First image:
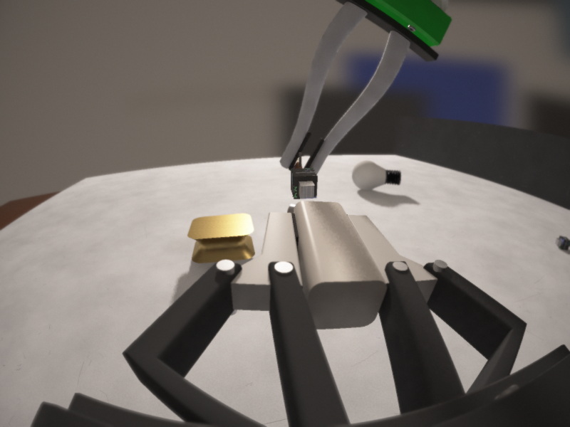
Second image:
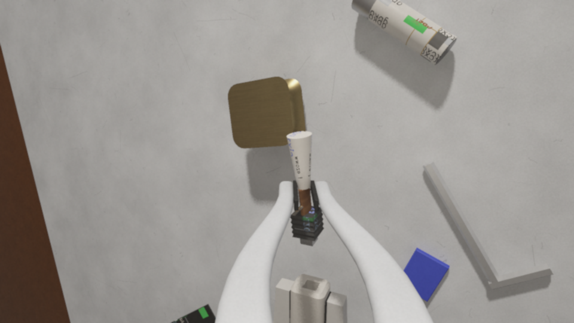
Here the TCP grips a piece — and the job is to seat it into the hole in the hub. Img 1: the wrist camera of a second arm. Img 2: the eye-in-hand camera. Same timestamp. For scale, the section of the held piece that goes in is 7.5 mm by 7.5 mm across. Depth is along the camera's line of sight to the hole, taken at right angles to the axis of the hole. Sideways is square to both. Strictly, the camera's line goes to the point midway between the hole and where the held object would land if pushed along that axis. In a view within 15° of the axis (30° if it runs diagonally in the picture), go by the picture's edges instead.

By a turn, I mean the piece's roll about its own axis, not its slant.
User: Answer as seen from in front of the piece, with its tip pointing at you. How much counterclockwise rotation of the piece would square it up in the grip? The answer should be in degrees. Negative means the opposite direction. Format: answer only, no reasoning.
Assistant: -28
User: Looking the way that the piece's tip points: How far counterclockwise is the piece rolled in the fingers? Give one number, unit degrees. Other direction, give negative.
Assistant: -28
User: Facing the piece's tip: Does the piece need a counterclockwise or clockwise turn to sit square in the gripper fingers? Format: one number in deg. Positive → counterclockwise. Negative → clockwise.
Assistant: -28
